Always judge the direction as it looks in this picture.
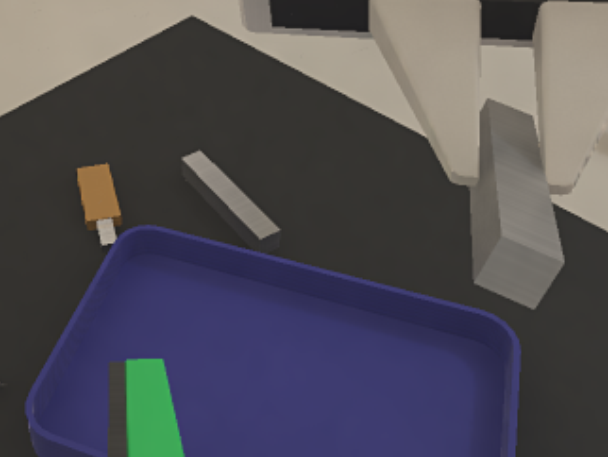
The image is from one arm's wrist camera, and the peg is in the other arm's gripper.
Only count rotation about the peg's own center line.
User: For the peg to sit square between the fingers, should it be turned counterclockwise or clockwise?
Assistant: Counterclockwise
